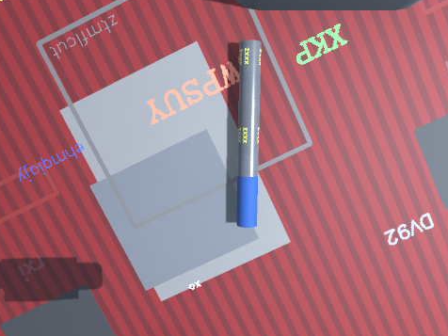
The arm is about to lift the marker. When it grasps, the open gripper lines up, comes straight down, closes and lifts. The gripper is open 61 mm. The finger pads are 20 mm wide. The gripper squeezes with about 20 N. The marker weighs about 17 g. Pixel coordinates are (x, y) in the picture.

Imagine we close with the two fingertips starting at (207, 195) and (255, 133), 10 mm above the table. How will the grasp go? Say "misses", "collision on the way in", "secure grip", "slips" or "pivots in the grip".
collision on the way in
